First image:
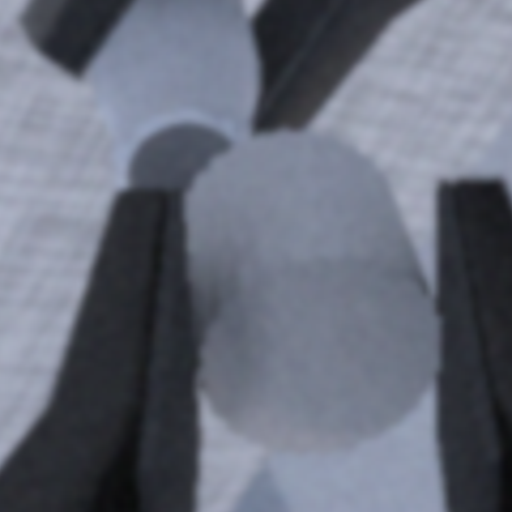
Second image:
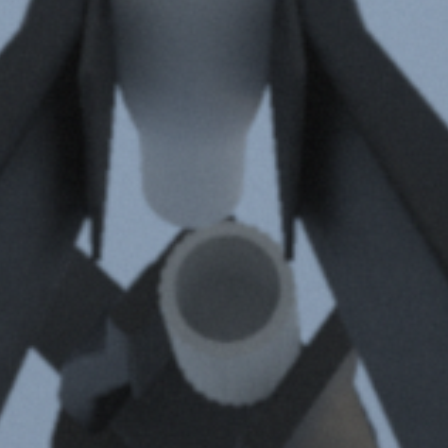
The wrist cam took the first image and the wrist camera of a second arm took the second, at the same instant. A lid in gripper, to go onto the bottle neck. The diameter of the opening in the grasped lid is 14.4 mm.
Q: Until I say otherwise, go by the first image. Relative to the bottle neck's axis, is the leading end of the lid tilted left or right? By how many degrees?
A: Left, 2°
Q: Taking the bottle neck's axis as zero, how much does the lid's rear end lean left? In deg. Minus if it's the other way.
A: -2
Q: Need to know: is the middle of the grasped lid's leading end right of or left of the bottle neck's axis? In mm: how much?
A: Right, 8 mm
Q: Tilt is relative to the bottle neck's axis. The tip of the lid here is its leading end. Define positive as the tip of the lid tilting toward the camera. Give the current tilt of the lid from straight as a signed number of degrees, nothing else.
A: 7
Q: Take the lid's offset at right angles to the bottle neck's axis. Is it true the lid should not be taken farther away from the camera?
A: No
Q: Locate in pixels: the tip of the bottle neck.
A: [186, 176]
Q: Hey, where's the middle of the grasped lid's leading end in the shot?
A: [287, 225]
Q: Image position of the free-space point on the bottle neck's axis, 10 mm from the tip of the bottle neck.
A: [191, 226]
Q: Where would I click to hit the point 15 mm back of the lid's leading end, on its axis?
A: [316, 335]
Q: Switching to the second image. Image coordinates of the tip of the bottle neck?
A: [192, 181]
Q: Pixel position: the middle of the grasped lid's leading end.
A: [227, 286]
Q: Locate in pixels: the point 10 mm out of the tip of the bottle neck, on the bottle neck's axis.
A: [192, 220]
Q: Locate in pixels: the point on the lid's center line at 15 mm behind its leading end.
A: [235, 329]
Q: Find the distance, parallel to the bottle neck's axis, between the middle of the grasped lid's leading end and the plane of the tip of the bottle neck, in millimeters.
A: 15 mm
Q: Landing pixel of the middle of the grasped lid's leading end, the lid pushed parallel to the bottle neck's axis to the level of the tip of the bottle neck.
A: [229, 229]
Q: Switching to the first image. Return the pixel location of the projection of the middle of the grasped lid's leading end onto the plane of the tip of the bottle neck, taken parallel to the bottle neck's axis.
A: [270, 149]
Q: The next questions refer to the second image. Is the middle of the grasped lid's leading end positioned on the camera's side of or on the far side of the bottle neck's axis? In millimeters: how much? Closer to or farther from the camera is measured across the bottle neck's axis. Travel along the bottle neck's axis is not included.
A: Camera's side, 6 mm
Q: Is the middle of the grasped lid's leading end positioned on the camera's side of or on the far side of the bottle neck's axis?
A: Camera's side
